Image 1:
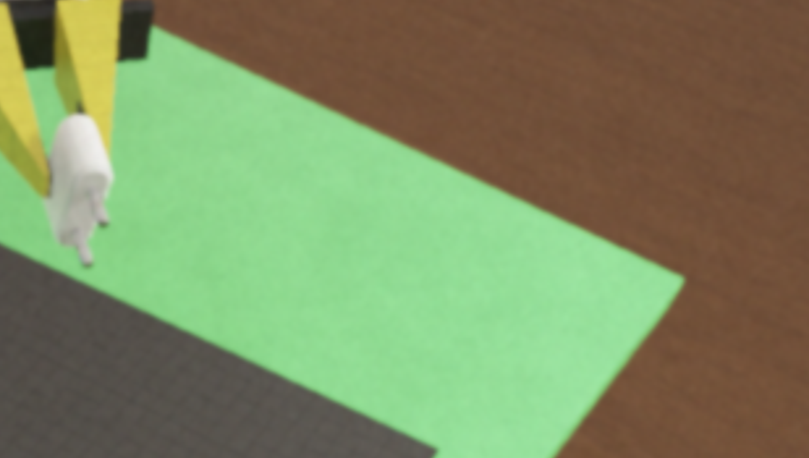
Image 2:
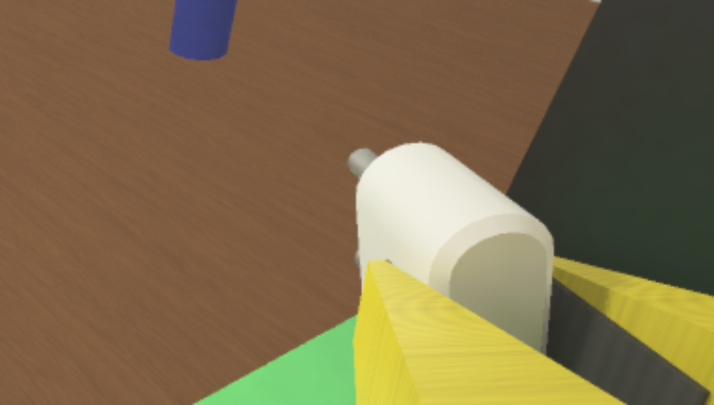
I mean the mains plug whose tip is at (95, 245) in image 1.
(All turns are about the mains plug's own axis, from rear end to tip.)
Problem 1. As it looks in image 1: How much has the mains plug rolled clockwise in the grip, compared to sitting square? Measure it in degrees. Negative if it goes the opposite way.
13

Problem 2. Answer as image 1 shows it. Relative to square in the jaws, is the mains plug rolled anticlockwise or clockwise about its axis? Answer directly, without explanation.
Clockwise

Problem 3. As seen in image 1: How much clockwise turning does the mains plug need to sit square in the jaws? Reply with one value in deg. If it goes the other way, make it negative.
-13

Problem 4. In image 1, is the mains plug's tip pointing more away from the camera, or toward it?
Toward

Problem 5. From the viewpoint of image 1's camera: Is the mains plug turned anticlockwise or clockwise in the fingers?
Clockwise
